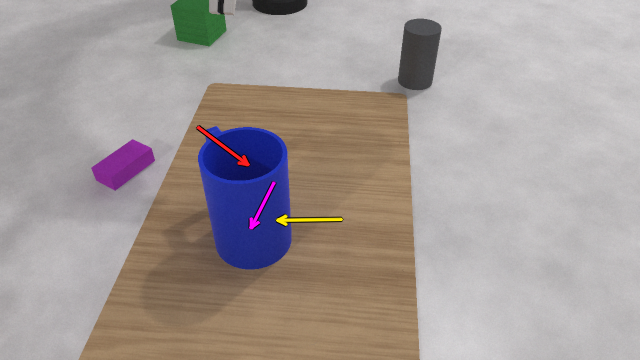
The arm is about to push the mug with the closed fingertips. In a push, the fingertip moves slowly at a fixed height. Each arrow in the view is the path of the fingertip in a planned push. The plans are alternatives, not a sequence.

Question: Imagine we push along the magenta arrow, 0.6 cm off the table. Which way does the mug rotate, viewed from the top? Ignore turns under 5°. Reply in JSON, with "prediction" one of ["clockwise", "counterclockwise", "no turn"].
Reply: {"prediction": "no turn"}

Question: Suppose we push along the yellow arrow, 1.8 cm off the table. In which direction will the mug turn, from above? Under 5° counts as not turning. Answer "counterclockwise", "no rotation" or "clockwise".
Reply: no rotation

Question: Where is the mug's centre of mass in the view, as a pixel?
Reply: (245, 199)
